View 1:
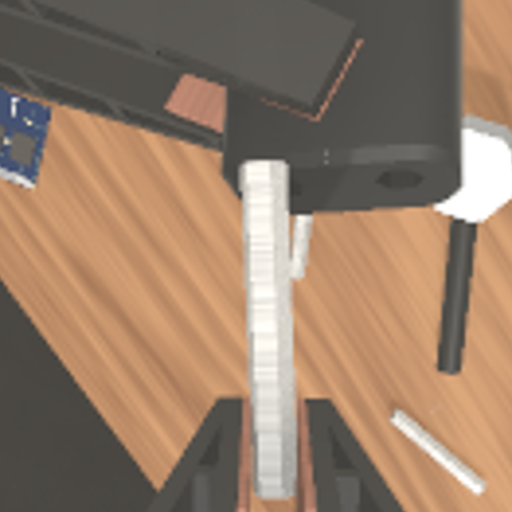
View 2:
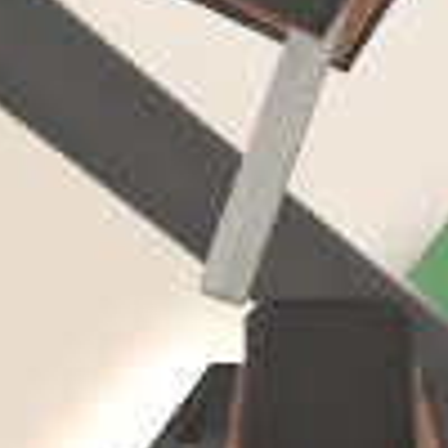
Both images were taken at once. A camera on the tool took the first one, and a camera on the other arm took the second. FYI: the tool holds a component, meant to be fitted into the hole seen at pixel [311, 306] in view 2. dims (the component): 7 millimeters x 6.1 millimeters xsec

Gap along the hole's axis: 1.0 mm
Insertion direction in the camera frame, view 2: [0.00, 0.99, -0.14]

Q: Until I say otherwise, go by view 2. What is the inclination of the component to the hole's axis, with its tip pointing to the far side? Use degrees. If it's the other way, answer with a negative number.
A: 1

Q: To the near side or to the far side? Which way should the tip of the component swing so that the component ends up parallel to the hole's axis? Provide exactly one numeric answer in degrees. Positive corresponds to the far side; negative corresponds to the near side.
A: -1

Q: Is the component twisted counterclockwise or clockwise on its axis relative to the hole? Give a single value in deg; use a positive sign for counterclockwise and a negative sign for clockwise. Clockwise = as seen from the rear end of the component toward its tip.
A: -1
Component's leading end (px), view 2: (220, 298)
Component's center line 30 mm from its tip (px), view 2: (296, 83)
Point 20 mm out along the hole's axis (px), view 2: (312, 153)
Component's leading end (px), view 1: (263, 162)
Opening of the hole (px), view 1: (282, 188)
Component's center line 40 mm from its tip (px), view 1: (273, 431)

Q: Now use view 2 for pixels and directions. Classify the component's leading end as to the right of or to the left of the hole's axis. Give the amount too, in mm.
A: Left, 11.6 mm

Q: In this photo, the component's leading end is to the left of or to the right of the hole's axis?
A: Left
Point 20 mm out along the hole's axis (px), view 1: (277, 308)
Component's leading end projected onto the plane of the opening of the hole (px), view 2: (220, 306)

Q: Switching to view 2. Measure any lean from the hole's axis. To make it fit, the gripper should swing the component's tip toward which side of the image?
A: Right
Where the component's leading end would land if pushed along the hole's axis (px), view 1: (263, 156)
